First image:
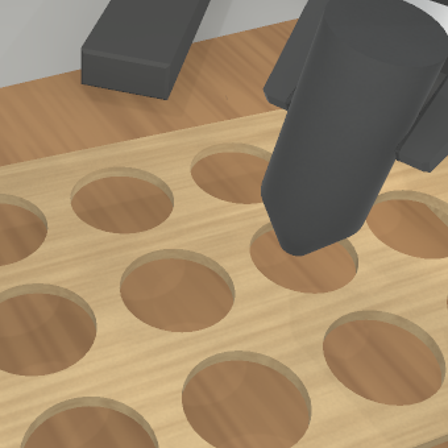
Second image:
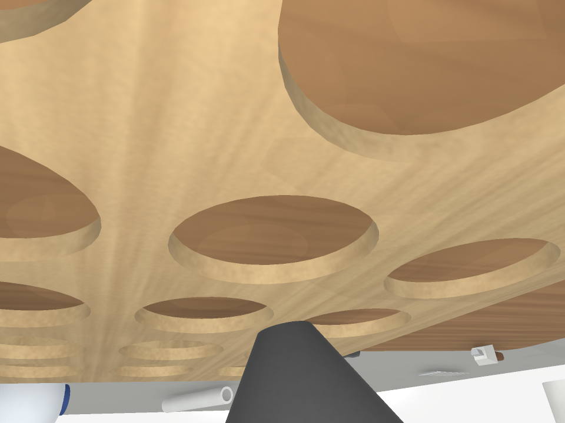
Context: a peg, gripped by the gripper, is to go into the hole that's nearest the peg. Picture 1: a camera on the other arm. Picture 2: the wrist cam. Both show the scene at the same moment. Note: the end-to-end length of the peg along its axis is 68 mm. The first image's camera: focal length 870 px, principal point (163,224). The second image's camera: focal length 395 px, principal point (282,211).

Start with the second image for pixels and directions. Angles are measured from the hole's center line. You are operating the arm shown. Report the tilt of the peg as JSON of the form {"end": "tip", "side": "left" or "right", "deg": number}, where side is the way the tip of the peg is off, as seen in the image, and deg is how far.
{"end": "tip", "side": "left", "deg": 7.7}

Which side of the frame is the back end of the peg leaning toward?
Right

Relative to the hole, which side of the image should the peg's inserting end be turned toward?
Right

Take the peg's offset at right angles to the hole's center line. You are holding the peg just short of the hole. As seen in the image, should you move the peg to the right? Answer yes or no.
No

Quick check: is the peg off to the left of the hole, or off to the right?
It's off to the right.

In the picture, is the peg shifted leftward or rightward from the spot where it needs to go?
It's shifted rightward.

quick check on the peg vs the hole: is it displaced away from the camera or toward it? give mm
away from the camera, 9 mm

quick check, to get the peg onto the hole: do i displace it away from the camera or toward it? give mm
toward the camera, 9 mm

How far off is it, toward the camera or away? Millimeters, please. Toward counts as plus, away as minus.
-9 mm
